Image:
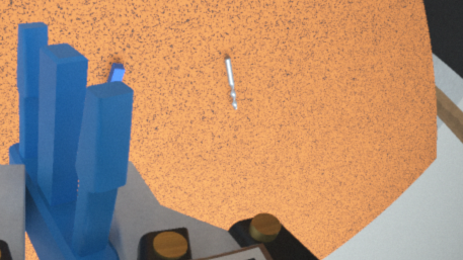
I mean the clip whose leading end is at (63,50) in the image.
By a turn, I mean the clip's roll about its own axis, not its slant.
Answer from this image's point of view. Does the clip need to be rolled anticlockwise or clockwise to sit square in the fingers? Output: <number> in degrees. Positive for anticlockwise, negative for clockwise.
-18.3
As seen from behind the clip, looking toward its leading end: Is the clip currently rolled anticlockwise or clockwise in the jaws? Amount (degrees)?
18.3 deg clockwise
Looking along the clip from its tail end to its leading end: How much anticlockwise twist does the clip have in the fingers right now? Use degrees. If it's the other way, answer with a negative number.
-18.3
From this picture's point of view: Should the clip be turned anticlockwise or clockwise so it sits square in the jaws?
clockwise
